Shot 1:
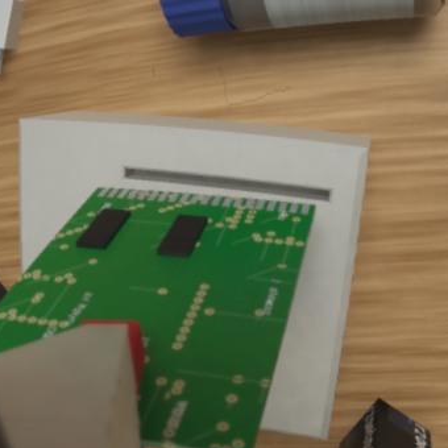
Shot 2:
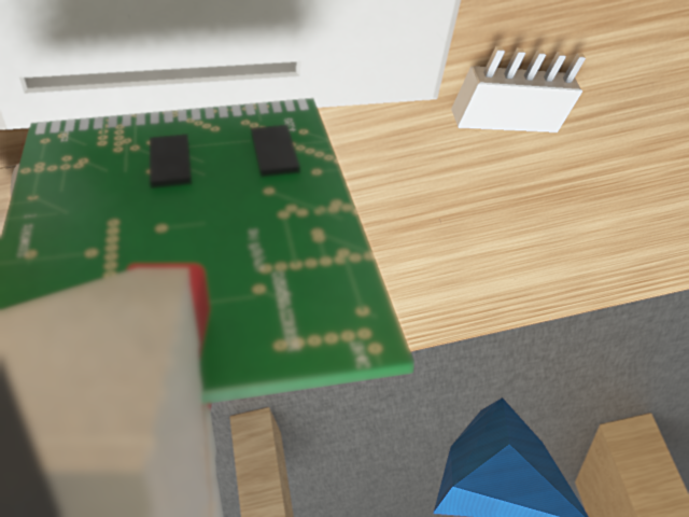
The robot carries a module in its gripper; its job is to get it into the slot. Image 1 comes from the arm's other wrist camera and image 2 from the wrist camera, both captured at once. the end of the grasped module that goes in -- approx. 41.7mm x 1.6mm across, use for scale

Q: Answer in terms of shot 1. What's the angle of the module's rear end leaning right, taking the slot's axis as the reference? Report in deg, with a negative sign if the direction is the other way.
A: -1

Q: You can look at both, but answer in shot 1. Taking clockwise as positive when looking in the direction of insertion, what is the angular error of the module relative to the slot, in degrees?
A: -2°

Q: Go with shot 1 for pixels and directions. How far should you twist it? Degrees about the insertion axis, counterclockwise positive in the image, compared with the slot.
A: -2

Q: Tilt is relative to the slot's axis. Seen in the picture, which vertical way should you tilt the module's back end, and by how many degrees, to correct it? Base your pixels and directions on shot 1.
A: Up, 16°

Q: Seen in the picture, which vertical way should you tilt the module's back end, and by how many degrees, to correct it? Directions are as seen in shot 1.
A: Up, 16°

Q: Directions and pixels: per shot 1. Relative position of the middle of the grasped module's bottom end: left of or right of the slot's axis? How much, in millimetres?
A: 1 mm left

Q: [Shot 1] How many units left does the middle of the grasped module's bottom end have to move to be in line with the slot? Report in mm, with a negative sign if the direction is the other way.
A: -1

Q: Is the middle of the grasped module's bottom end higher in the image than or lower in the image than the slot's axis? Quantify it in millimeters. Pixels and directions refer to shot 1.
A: 1 mm lower

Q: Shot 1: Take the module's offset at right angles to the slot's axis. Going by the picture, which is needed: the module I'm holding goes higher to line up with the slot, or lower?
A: higher
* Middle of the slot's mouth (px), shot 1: (222, 183)
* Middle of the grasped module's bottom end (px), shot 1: (202, 197)
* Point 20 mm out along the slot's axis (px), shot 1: (194, 202)
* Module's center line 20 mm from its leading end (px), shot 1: (169, 254)
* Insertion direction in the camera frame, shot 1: [0.19, -0.35, 0.92]
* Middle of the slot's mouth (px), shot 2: (165, 76)
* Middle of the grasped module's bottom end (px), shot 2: (176, 113)
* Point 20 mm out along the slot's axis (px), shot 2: (173, 169)
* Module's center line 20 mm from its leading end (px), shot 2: (181, 183)
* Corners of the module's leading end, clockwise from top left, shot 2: (32, 121), (312, 97), (312, 106), (34, 131)
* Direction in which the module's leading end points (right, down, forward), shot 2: [-0.20, -0.60, 0.78]
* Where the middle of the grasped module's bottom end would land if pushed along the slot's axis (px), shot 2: (172, 70)
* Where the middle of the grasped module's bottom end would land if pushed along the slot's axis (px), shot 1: (216, 188)
